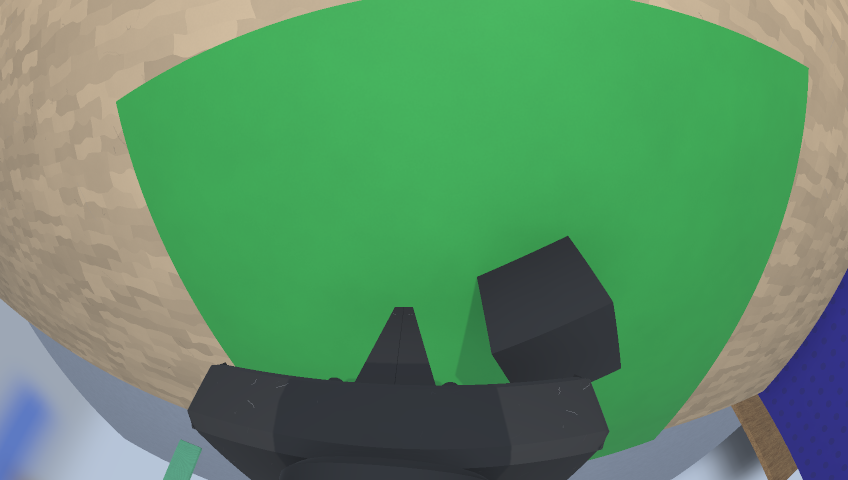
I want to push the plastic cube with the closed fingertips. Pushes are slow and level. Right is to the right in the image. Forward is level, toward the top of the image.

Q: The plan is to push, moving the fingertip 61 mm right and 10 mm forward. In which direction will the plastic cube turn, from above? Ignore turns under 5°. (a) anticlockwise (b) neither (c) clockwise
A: c
